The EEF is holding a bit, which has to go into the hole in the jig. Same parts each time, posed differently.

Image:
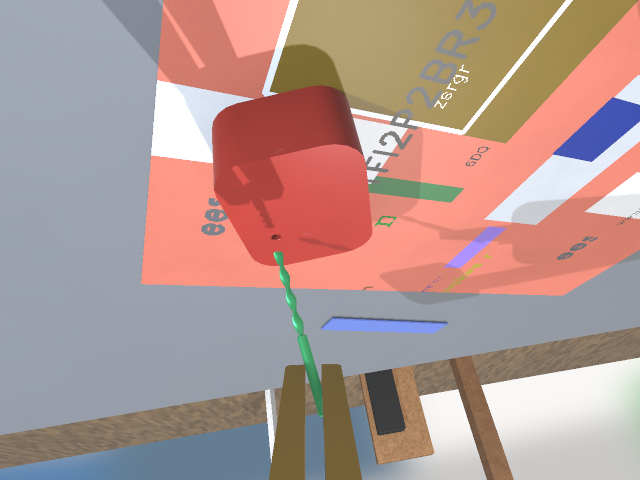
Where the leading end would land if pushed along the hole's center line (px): (275, 233)
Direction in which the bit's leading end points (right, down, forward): [-0.29, -0.87, 0.40]

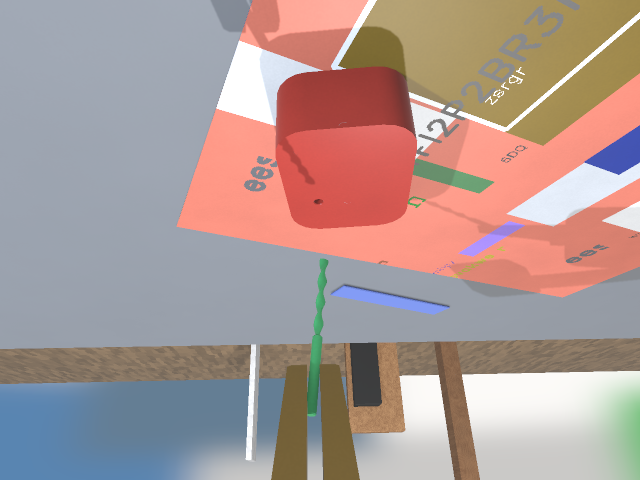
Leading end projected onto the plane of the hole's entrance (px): (322, 203)
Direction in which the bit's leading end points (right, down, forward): [0.07, -0.79, 0.60]

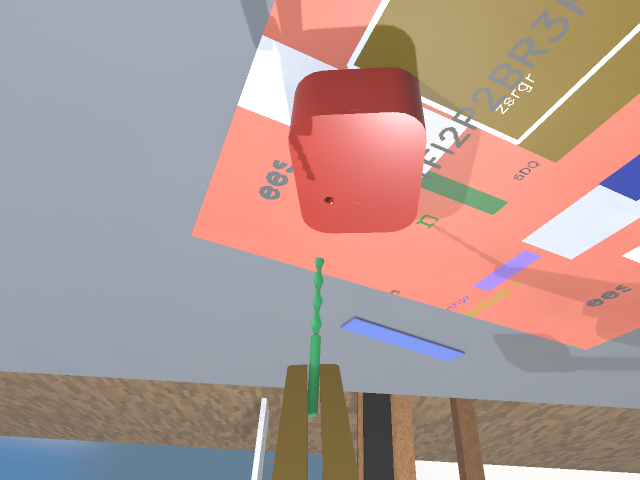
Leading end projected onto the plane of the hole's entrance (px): (323, 205)
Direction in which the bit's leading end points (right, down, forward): [0.04, -0.81, 0.59]
